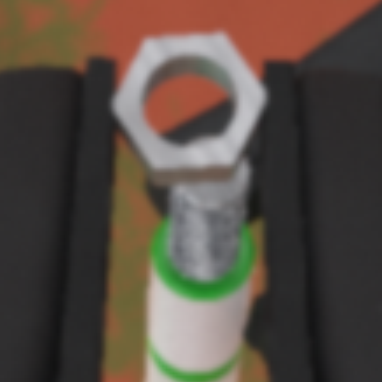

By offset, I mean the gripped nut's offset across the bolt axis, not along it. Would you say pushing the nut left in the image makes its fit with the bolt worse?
Yes
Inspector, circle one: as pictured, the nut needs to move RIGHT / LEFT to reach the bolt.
Right
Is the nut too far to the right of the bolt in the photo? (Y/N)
N
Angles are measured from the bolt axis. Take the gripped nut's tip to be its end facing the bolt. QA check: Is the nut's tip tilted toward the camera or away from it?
The tip is tilted 9.6° away from the camera.
